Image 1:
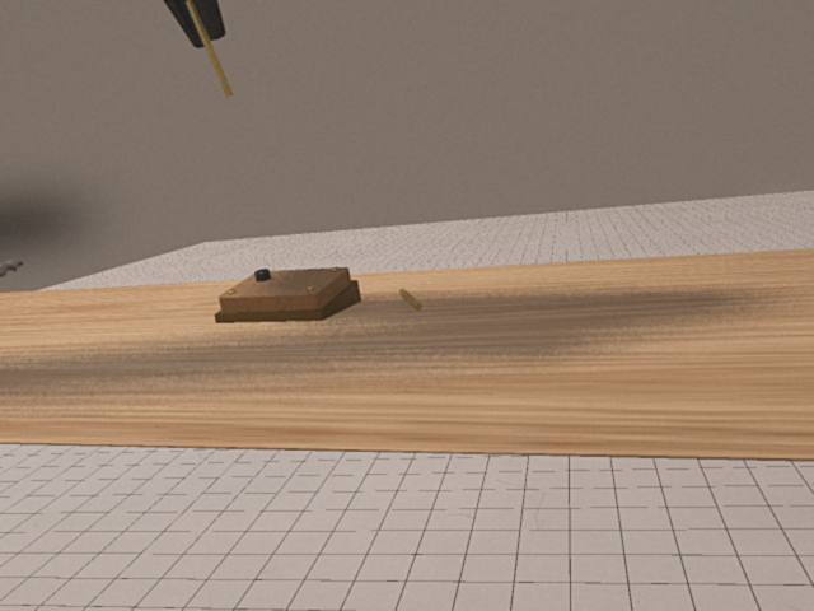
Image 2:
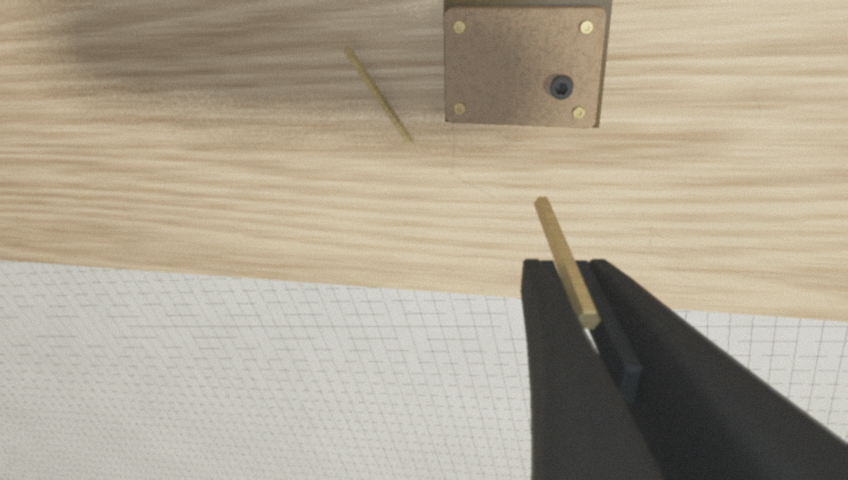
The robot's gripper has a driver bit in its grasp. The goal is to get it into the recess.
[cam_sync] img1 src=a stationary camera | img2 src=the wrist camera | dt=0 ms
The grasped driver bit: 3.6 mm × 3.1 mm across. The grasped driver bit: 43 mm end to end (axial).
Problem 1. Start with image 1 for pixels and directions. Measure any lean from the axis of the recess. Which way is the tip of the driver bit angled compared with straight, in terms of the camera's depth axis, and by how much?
Toward the camera, 7°
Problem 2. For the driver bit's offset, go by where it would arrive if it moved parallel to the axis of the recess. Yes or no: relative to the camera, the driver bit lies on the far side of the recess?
Yes
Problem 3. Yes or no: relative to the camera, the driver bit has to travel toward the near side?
Yes
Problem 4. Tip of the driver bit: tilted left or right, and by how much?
Right by 11°
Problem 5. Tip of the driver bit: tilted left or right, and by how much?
Right by 11°
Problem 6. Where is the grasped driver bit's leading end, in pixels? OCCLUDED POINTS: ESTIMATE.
(229, 96)
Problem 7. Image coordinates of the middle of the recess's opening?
(261, 270)
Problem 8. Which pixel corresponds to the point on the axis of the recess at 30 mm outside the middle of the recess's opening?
(248, 208)
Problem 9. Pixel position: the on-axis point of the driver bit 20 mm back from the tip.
(211, 52)
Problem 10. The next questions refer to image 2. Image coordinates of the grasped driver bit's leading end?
(541, 203)
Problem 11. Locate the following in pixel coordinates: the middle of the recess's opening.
(561, 88)
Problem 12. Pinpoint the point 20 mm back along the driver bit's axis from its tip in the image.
(559, 247)
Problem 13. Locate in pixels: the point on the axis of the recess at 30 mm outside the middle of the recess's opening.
(556, 113)
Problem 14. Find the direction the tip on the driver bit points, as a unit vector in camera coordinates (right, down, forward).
[0.02, -0.45, 0.89]
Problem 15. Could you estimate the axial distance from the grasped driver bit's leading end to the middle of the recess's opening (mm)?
80
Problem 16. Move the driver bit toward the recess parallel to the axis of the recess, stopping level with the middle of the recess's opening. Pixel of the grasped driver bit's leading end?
(560, 106)
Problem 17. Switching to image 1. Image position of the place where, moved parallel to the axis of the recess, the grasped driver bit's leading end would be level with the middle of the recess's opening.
(267, 267)
